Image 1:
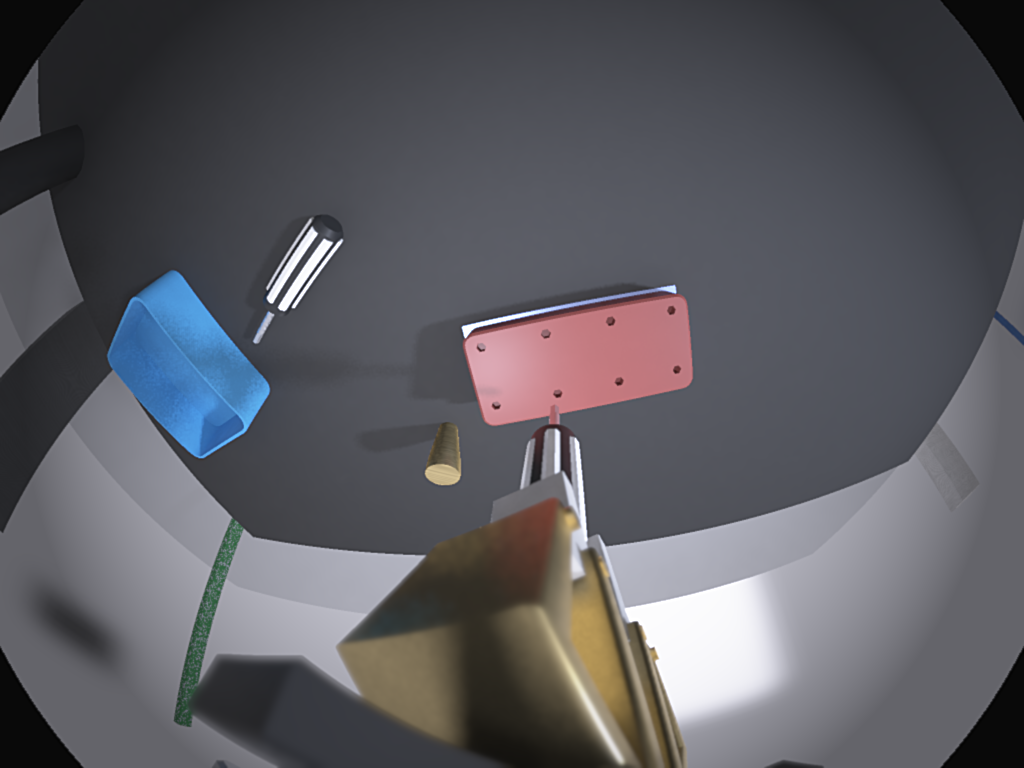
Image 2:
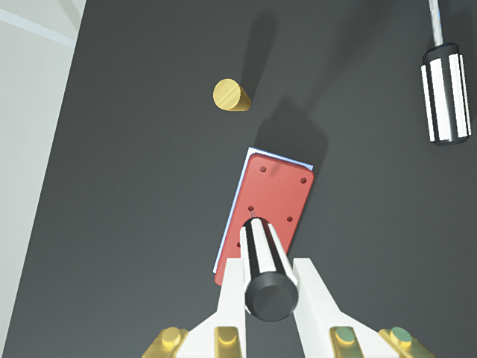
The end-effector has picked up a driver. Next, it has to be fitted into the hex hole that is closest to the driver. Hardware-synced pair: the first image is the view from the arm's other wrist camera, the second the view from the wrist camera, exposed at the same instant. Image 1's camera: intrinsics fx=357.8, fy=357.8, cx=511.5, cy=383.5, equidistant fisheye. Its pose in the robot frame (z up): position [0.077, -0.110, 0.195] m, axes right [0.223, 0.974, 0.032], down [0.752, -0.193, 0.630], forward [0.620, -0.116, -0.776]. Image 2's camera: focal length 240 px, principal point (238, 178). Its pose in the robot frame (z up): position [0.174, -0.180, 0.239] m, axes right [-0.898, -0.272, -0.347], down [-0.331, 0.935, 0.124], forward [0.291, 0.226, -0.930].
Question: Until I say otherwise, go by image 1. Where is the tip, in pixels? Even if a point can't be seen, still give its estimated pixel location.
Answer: (554, 408)

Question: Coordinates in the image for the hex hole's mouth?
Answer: (557, 393)

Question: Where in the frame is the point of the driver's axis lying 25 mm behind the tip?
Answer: (554, 429)

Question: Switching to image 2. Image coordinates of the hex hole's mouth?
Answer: (250, 208)

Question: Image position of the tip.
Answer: (252, 213)

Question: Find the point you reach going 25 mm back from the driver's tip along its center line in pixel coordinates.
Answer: (255, 224)

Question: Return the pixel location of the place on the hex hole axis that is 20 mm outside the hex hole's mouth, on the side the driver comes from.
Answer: (251, 216)

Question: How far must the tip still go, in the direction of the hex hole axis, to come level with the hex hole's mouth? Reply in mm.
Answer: 20 mm

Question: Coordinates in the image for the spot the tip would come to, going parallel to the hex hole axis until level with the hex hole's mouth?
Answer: (251, 205)

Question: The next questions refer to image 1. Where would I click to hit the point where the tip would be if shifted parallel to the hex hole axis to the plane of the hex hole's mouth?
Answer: (552, 395)

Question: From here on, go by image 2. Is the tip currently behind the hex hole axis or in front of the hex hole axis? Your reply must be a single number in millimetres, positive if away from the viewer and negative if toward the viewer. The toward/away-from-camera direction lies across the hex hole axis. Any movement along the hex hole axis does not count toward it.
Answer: -3

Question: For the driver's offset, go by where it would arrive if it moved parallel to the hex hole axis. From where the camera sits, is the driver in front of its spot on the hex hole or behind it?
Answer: in front

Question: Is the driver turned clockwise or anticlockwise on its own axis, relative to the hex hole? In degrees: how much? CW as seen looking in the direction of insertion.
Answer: Hard to tell from this view: somewhere between 10° anticlockwise and 39° anticlockwise. I'd look again from closer, or from another side.

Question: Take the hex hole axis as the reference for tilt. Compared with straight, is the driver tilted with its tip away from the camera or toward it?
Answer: It's tilted with its tip away from the camera.
